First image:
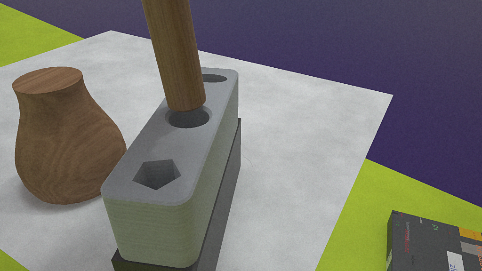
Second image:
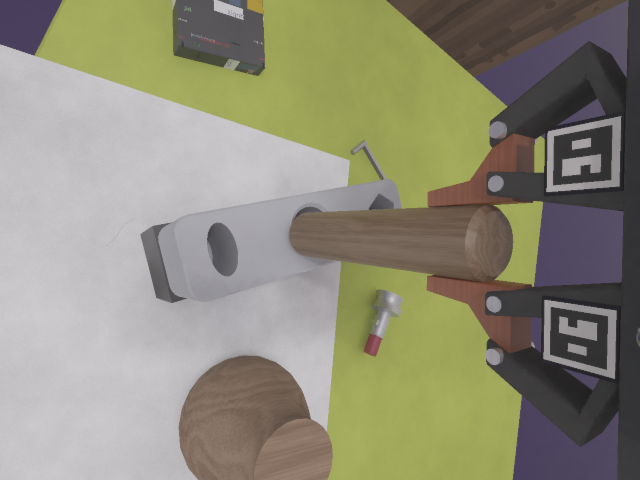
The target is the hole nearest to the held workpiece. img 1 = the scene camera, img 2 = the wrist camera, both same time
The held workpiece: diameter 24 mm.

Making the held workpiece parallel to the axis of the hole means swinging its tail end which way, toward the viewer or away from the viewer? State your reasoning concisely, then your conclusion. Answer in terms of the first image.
If it were straight, the held workpiece would be seen about 61° from end-on
It's seen about 64° from end-on
Its tail end leans 64 - 61 = 3° away from the viewer, so its tip points toward the viewer
=> Toward
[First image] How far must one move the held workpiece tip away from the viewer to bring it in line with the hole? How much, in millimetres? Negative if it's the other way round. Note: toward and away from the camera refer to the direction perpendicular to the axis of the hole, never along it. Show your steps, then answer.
The first image: tip at (187,104), hole at (188,115)
The second image: tip at (306,234), hole at (313,227)
Let g be the gap along the axis, d the offset away from the first image's camera, and s the offset to the right in the first image
s ≈ -0.1 mm
In the first image it looks 6.9 mm out along the axis: 0.86 g + 0.51 d = 6.9
In the second image it looks -4.5 mm out along the axis: 0.53 g - 0.79 d - 0.3 s = -4.5
Solving: g = 3.3 mm, d = 8.0 mm
=> -8.0
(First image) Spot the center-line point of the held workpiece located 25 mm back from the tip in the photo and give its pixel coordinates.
(179,66)
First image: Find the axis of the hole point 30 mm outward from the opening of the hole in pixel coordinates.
(184,69)
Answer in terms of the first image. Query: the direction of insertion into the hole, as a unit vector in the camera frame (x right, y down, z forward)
[-0.01, 0.83, 0.57]
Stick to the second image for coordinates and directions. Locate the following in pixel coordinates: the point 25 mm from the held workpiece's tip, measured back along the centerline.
(333,235)
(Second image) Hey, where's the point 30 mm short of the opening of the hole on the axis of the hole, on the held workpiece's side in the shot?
(344,221)
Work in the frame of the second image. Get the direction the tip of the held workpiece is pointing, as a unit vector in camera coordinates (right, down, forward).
[-0.55, -0.04, 0.83]
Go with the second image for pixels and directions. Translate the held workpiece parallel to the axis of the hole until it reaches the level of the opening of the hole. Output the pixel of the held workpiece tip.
(303,235)
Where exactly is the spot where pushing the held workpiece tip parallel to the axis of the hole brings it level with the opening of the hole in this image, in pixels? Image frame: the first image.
(188,108)
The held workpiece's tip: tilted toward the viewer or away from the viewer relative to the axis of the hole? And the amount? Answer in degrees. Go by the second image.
0°
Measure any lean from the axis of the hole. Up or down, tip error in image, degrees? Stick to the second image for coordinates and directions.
Up 7°
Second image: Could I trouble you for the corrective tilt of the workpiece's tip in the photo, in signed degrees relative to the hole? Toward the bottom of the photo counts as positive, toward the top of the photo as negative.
+7°
